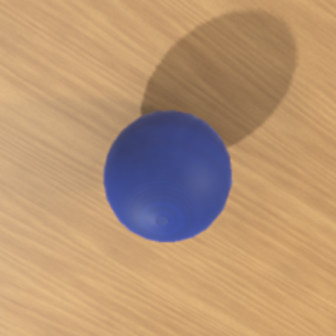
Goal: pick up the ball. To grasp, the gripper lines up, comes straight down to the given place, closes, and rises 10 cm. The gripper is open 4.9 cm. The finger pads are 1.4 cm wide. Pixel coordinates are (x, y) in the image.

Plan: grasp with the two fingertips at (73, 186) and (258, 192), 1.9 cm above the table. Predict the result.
It's held firmly, and lifts cleanly.
